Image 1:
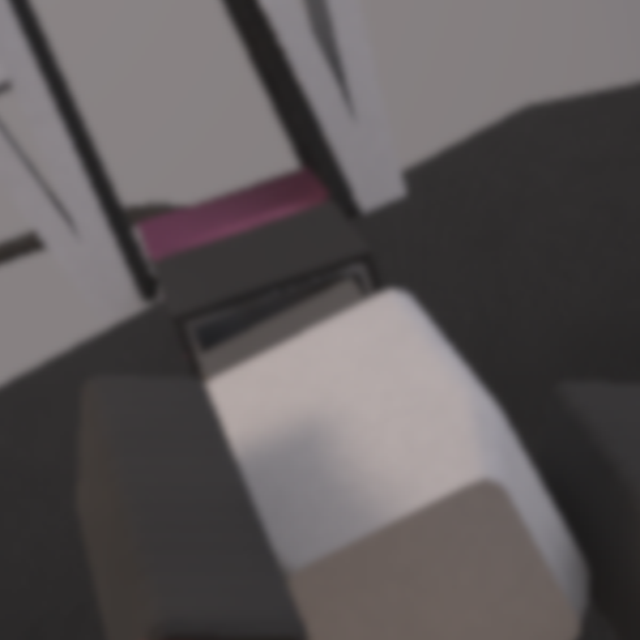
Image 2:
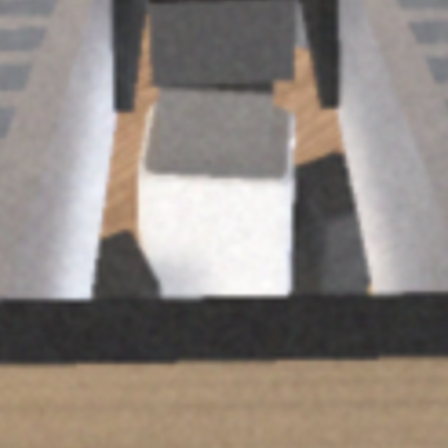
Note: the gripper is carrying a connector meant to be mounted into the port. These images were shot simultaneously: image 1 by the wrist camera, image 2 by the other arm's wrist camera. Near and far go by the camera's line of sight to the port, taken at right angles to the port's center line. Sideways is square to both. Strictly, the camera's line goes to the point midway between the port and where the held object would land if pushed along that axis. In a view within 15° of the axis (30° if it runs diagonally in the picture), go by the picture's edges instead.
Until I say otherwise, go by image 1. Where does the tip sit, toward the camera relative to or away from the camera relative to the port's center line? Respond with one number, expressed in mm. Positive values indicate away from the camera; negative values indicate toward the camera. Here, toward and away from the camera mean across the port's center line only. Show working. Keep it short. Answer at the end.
Image 1: tip at [302, 367], port at [295, 354]
Image 2: tip at [218, 66], port at [218, 49]
Let g be the gap along the axis, d the offset away from image 1's camera, and s the offset to the right in image 1
s ≈ 0.0 mm
In image 1 it looks 1.1 mm out along the axis: 0.45 g + 0.89 d = 1.1
In image 2 it looks 2.1 mm out along the axis: 0.78 g - 0.63 d + 0.03 s = 2.1
Solving: g = 2.6 mm, d = -0.1 mm
=> -0.1
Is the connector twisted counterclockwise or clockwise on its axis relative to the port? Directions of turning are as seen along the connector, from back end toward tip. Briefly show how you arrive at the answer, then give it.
Across its tip, its midline runs from [226, 406] to [378, 328]
Matched to the port, that would run from [220, 394] to [384, 340]
So it's rolled about 9° counterclockwise
=> counterclockwise
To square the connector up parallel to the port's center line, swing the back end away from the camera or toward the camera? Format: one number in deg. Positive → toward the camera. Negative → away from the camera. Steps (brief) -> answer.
If it were straight, the connector would be seen about 27° from end-on
It's seen about 25° from end-on
Its back end leans 27 - 25 = 2° toward the camera, so its tip points away from the camera
=> -2
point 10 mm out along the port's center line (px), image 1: [324, 409]
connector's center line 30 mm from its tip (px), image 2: [217, 248]
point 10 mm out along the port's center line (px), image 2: [218, 111]
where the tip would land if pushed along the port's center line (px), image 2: [218, 49]
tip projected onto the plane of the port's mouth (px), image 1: [294, 353]
